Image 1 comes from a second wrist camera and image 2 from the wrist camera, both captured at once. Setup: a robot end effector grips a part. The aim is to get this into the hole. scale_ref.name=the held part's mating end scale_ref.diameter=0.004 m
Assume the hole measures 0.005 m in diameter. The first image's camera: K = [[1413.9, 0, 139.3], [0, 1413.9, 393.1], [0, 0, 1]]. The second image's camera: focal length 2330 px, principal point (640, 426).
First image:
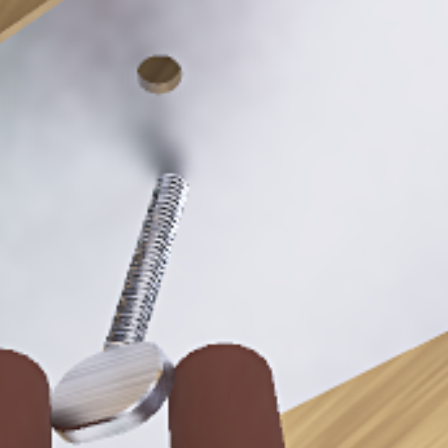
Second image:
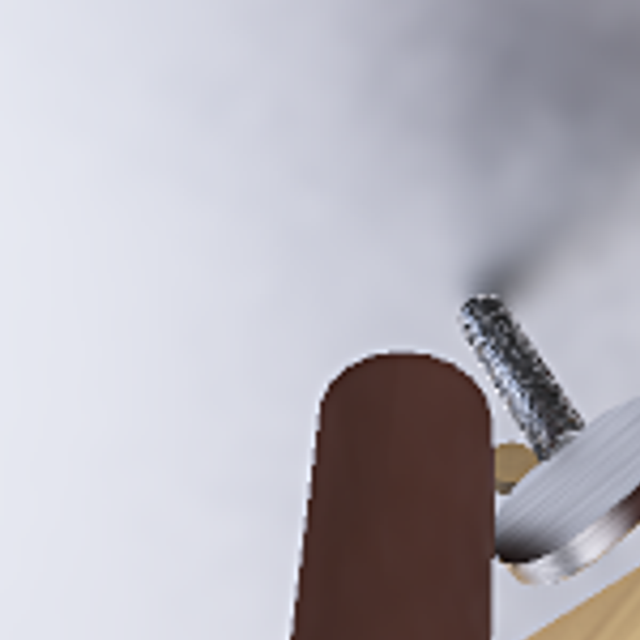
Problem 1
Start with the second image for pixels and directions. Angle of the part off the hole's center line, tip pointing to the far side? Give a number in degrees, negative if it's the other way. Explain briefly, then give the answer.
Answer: Tip at (483, 317)
30 mm back along its center line: (586, 481)
If it were straight, that would be at (470, 530)
The difference has a component of 45.1 px to the near side
At about 13.09 px/mm, that's 45.1 / 13.09 = 3.4 mm
Its rear end leans asin(3.4 / 30) = 7° that way, so its tip points to the far side
Answer: +7

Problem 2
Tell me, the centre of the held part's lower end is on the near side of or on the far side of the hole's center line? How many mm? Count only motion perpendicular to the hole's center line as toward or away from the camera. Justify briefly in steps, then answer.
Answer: The second image: tip at (483, 317), hole at (512, 469)
The first image: tip at (172, 185), hole at (159, 74)
Let g be the gap along the axis, d the offset away from the second image's camera, and s the offset to the right in the second image
s ≈ -2.8 mm
In the second image it looks -11.5 mm out along the axis: 0.52 g + 0.86 d + 0.01 s = -11.5
In the first image it looks 12.7 mm out along the axis: 0.55 g - 0.82 d - 0.13 s = 12.7
Solving: g = 1.3 mm, d = -14.1 mm
Answer: 14.1 mm to the near side

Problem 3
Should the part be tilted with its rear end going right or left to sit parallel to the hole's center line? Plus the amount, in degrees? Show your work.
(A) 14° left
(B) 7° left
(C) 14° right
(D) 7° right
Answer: Tip at (483, 317)
30 mm back along its center line: (586, 481)
If it were straight, that would be at (470, 530)
The difference has a component of 113.6 px right
At about 15.45 px/mm, that's 113.6 / 15.45 = 7.4 mm
Its rear end leans asin(7.4 / 30) = 14° that way, so its tip points left
Answer: A
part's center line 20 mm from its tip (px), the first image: (134, 310)
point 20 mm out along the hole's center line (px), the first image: (167, 187)
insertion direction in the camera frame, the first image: [-0.03, -0.72, 0.69]
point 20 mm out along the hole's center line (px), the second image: (507, 613)
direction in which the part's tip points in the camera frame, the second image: [-0.28, -0.40, 0.87]
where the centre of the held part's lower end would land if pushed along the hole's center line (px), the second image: (483, 309)
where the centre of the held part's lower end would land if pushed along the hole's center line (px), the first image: (172, 178)
